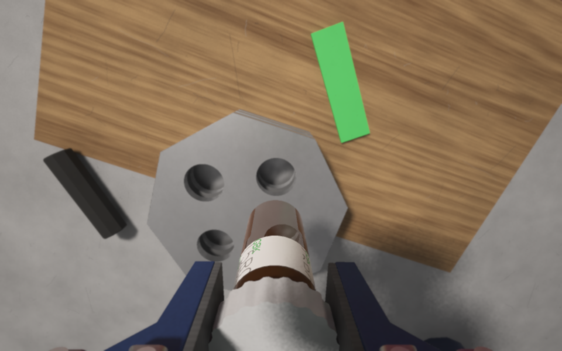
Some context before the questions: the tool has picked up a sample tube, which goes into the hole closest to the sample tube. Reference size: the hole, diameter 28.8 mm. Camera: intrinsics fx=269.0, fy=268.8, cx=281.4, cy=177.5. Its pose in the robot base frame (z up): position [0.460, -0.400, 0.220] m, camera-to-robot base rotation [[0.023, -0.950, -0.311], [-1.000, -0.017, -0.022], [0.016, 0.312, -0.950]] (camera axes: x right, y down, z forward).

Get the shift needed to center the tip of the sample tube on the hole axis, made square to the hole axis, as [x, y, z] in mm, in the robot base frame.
[-0.1, -0.1, 0.0]
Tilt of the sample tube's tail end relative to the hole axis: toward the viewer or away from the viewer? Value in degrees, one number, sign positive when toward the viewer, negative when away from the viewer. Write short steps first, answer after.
If it were straight, the sample tube would be seen about 28° from end-on
It's seen about 28° from end-on
Its tail end leans 28 - 28 = 0°
So: 0
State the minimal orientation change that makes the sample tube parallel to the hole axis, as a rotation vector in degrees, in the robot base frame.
[0, 0, 0]
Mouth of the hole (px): (276, 177)
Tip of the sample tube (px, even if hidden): (275, 224)
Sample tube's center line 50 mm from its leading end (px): (274, 306)
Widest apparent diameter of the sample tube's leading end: 49 px
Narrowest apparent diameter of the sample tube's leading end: 43 px
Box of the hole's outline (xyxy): [256, 157, 296, 195]
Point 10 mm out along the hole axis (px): (276, 181)
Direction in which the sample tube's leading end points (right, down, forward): [-0.02, -0.31, 0.95]
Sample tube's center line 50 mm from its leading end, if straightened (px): (274, 306)
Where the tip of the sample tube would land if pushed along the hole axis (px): (276, 177)
